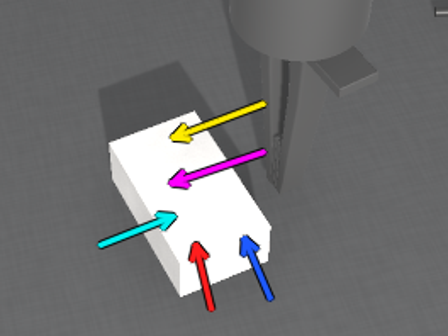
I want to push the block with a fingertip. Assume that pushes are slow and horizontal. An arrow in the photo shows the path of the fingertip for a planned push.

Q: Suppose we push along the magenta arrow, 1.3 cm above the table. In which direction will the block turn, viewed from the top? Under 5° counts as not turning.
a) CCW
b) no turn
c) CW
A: a
